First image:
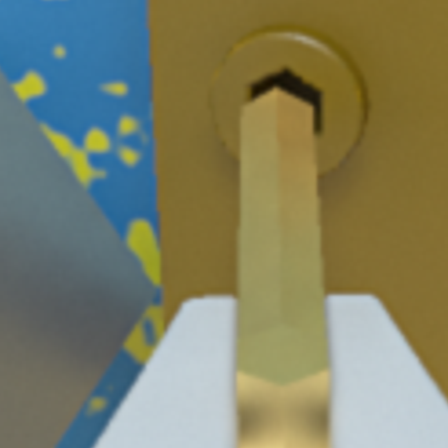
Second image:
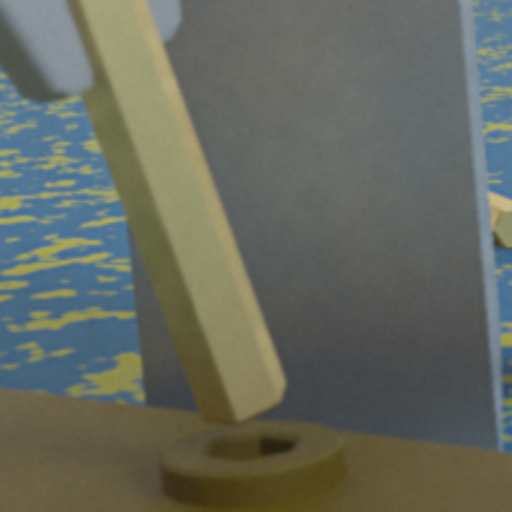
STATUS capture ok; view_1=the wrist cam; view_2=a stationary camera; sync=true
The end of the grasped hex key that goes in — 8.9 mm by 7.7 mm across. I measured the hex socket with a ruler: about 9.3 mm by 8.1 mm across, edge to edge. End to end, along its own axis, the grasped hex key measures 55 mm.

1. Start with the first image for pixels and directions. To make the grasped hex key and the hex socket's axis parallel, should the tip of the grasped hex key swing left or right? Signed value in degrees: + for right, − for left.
15

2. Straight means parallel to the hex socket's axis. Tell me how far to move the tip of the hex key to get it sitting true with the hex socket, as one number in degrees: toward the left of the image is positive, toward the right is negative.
-15°

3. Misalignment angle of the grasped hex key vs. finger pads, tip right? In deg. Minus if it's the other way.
0

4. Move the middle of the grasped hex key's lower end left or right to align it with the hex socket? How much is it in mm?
0 mm

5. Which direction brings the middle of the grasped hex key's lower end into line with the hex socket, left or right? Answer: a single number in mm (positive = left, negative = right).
0

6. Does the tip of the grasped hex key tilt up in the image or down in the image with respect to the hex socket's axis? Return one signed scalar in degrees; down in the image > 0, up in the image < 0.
-6

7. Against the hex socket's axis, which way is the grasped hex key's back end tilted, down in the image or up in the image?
down

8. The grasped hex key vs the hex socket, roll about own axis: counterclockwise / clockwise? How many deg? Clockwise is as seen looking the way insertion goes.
0°
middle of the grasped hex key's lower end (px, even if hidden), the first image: [277, 122]
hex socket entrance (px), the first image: [285, 110]
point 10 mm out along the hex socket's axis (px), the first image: [262, 144]
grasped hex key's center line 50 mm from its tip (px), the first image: [283, 396]
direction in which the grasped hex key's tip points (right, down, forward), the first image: [-0.04, -0.57, 0.82]
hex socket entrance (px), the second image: [250, 445]
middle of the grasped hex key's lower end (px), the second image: [246, 406]
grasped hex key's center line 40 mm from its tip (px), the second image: [102, 19]
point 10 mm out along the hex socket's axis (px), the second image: [240, 343]
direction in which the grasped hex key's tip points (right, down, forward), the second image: [0.33, 0.92, 0.23]
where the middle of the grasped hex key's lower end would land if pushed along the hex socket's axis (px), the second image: [250, 446]
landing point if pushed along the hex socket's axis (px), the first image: [285, 109]
